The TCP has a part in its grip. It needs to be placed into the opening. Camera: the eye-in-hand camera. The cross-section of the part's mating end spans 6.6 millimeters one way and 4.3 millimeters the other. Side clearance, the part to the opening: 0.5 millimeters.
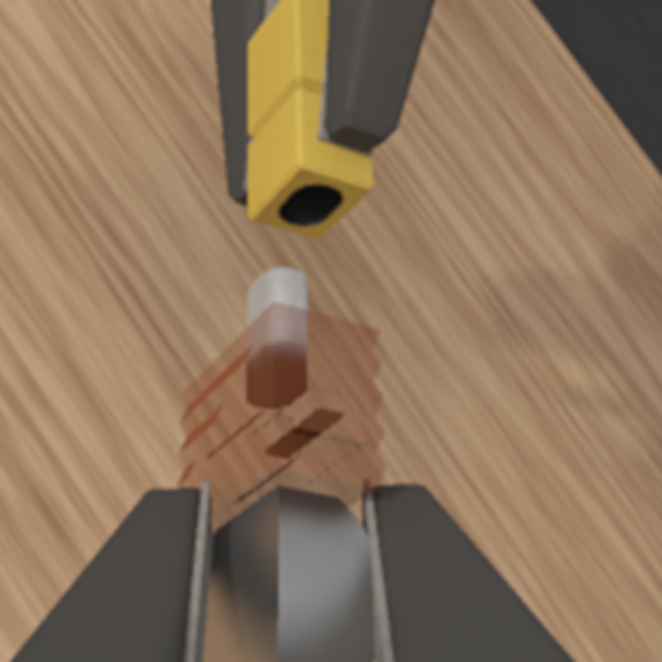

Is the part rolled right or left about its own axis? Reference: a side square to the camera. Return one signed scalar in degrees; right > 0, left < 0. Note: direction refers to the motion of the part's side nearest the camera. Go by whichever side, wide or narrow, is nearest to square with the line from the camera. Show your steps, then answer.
Across its tip, its midline runs from (255, 279) to (298, 291)
Square to the camera, that would run from (253, 285) to (301, 285)
So it's rolled about 27° right
=> 27
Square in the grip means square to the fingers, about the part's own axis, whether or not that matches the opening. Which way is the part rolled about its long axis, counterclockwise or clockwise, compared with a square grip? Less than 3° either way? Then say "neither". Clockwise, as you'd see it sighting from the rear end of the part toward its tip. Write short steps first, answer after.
Across its tip, its midline runs from (255, 279) to (298, 291)
Square in the fingers, that would run from (253, 285) to (301, 285)
So it's rolled about 28° clockwise
=> Clockwise
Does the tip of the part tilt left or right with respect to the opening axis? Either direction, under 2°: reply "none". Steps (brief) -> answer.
Tip at (277, 285)
30 mm back along its center line: (274, 614)
If it were straight, that would be at (280, 615)
The difference has a component of 6.7 px left
At about 12.79 px/mm, that's 6.7 / 12.79 = 0.5 mm
Its rear end leans asin(0.5 / 30) = 1° that way, so its tip points right
=> none
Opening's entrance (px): (310, 205)
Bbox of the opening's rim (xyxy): [277, 183, 343, 226]
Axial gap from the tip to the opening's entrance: 9.8 mm
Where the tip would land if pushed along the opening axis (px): (276, 195)
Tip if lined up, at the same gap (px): (312, 294)
